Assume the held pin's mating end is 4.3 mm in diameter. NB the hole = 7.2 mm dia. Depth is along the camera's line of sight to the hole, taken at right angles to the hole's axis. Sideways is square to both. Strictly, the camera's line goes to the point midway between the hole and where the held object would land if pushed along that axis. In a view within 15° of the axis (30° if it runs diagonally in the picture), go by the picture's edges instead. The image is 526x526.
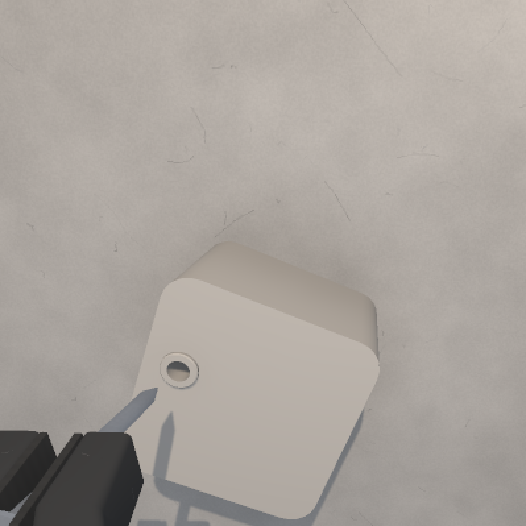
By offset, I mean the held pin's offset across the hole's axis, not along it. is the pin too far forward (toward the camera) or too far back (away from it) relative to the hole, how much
too far forward, 2.1 mm
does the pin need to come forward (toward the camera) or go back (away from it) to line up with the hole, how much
back, 2.1 mm
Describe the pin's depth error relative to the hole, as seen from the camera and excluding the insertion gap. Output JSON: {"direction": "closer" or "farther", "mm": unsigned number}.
{"direction": "closer", "mm": 2.1}
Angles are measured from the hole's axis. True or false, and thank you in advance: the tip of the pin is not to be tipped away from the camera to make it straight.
True
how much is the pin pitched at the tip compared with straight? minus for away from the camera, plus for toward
-2°
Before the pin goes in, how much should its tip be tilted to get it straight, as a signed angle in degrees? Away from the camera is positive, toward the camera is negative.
-2°
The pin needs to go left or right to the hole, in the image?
Right
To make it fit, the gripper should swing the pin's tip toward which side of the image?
Left
